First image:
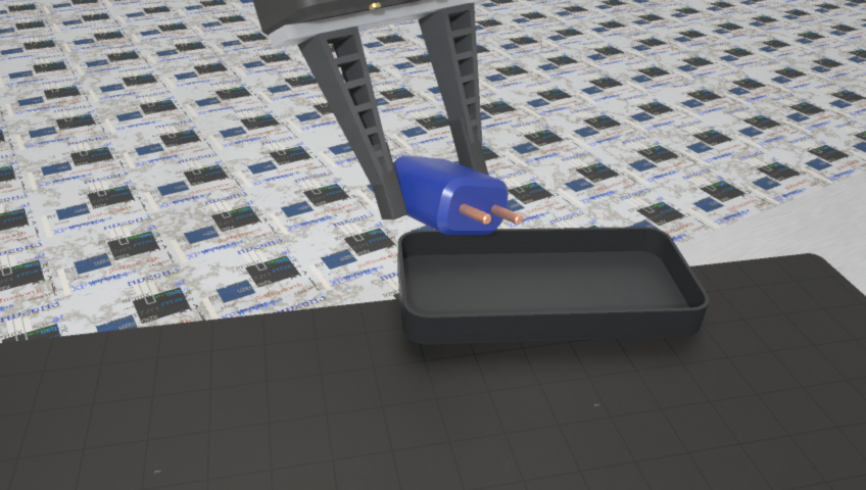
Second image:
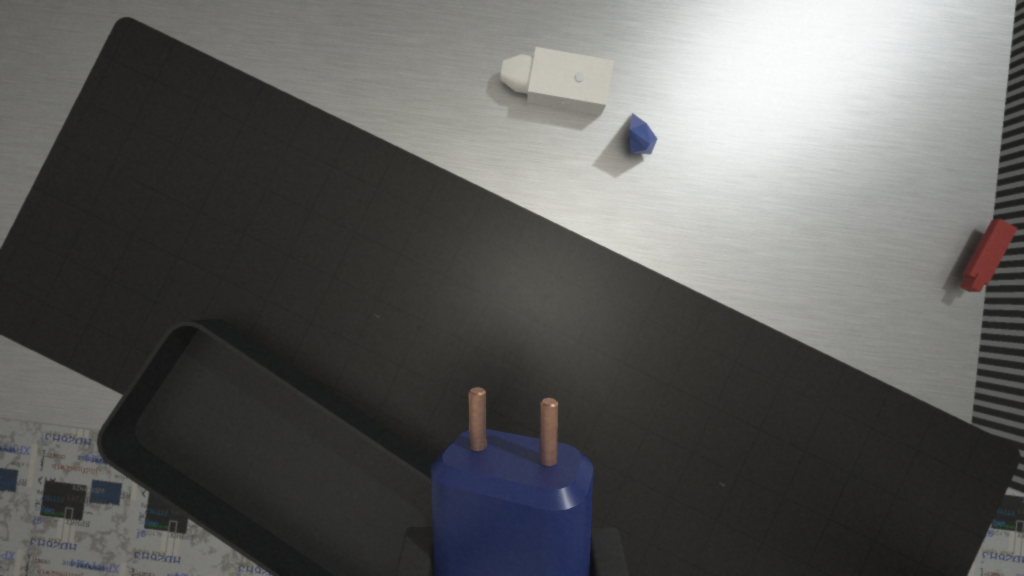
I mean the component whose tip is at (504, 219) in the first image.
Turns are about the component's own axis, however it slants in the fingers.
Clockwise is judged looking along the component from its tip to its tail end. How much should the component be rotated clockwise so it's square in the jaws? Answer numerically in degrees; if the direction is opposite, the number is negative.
-19.7
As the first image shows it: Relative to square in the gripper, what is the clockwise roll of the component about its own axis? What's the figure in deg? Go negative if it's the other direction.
19.7
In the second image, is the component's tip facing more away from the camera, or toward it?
toward
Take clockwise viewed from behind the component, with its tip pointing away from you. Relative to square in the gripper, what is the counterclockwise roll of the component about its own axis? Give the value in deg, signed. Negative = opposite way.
19.7
